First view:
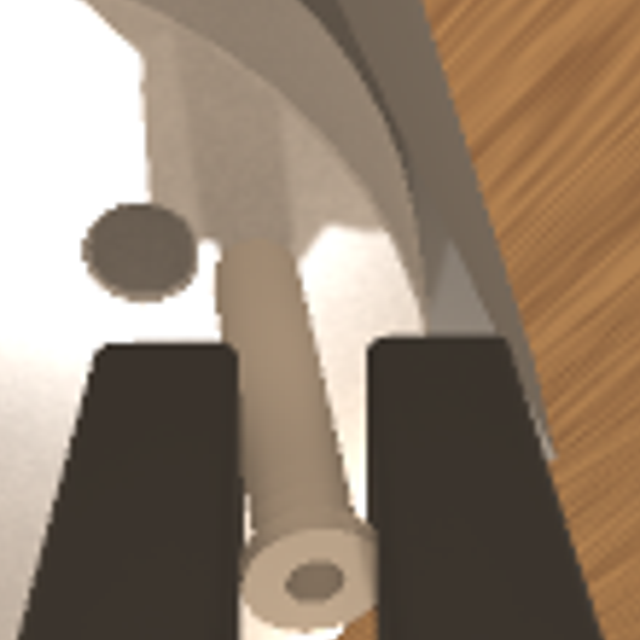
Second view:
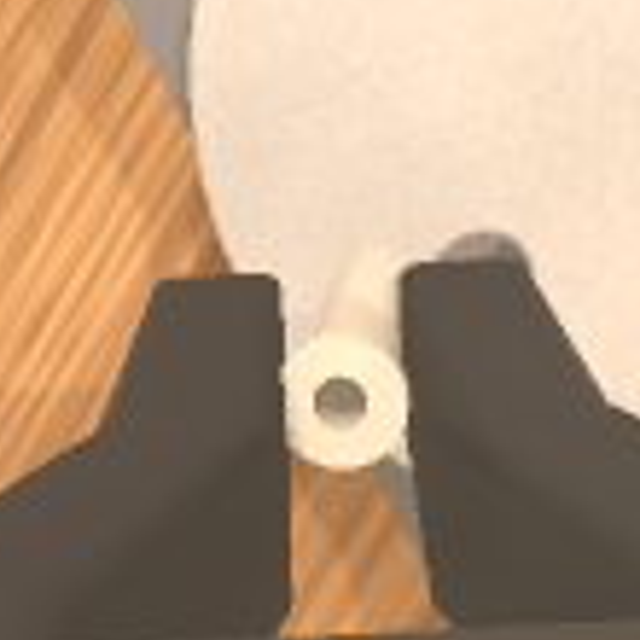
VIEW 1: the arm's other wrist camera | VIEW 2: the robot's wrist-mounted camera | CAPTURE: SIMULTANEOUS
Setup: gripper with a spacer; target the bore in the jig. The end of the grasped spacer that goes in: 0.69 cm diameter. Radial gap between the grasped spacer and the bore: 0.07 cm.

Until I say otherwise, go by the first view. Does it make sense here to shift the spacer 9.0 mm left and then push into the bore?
Not yet. Swing the spacer's tail end 7° left and 3° towards the camera, pivoting on its leading end. Then make that move, and guide it straight in.
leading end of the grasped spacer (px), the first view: [255, 276]
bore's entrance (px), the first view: [141, 253]
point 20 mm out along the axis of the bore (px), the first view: [124, 402]
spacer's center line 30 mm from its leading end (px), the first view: [307, 544]
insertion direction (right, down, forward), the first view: [-0.02, -0.59, 0.81]
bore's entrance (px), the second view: [483, 282]
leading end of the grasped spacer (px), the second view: [379, 287]
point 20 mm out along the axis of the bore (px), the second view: [507, 361]
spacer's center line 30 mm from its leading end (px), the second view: [345, 388]
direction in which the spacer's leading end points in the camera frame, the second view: [0.15, -0.19, 0.97]
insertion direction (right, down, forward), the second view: [0.03, -0.25, 0.97]
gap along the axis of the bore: 2.4 mm
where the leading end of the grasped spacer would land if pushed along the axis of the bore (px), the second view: [377, 278]
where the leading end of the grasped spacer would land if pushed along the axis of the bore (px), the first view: [255, 260]
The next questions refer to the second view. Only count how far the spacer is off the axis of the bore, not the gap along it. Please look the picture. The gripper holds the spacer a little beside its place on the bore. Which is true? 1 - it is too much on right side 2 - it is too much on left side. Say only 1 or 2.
2
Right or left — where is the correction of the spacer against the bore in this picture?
Right
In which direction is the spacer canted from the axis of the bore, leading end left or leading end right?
right
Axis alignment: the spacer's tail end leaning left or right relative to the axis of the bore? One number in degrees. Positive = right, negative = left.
-6
